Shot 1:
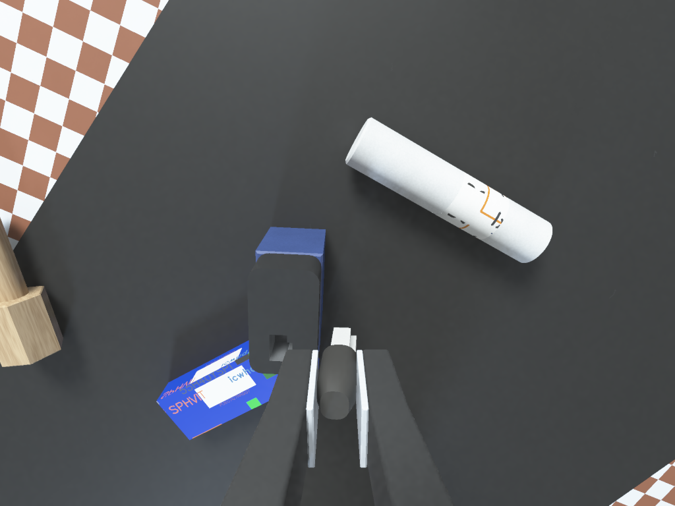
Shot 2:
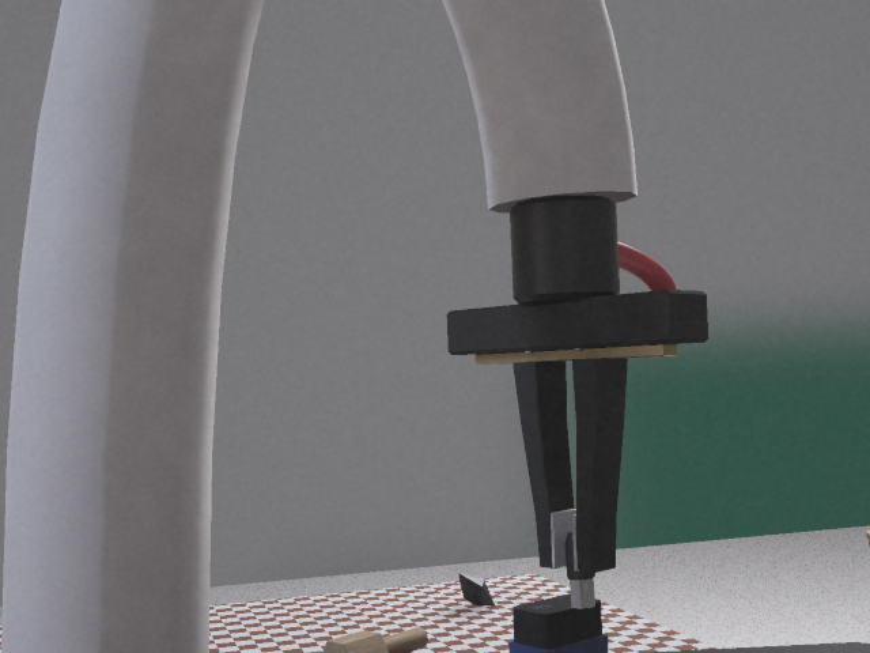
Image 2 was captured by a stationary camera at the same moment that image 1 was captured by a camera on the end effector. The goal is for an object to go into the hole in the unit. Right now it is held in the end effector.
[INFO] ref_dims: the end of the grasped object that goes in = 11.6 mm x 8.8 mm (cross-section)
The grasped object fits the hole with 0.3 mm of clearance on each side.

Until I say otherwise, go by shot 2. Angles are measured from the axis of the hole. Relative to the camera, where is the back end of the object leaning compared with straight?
Away from the camera

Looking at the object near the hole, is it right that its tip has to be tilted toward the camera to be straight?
No

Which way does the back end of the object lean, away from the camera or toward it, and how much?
Away from the camera, 4 degrees.

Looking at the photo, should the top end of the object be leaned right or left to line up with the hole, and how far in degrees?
Right, 2°

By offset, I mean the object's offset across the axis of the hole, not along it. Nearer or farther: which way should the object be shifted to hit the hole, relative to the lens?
Farther

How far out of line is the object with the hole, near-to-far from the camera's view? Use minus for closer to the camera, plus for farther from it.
-13.2 mm

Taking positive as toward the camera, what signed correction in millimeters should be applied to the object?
-13.2 mm

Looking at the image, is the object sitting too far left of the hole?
No

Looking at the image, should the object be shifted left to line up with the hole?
Yes

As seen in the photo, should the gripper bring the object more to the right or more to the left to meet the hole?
It should bring it more to the left.
